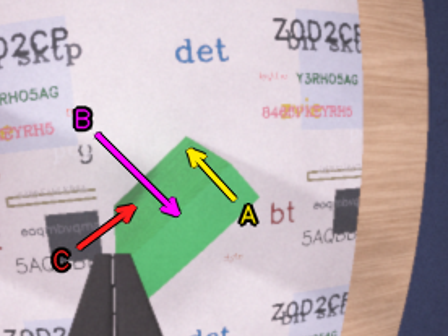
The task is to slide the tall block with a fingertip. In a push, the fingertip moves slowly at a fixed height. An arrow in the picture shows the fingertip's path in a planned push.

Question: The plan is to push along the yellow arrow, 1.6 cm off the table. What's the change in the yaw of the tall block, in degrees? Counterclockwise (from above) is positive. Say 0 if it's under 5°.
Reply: 17
